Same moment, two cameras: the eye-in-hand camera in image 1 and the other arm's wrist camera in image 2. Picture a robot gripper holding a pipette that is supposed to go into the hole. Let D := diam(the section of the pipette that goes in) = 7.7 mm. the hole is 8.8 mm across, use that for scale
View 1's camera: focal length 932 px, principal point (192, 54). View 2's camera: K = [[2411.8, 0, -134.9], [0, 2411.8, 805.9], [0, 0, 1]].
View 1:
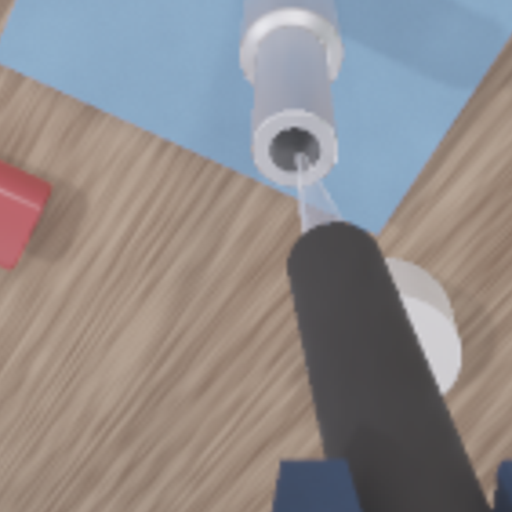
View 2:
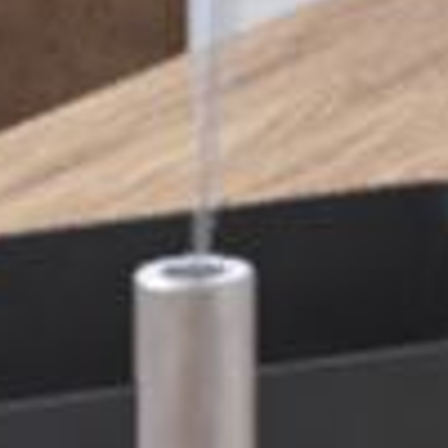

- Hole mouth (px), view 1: (294, 150)
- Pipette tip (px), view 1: (300, 155)
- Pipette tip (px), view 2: (201, 256)
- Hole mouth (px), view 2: (193, 271)
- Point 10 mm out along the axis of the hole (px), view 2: (192, 191)
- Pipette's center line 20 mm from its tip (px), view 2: (209, 91)
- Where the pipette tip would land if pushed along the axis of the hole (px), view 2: (201, 270)
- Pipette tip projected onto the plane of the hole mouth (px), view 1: (300, 150)
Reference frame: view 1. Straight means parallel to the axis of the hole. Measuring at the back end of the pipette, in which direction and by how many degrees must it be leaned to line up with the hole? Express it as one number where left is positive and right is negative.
+5°
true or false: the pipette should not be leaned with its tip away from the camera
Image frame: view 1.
true
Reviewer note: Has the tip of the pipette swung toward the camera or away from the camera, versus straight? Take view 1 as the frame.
The tip has swung 8° away from the camera.
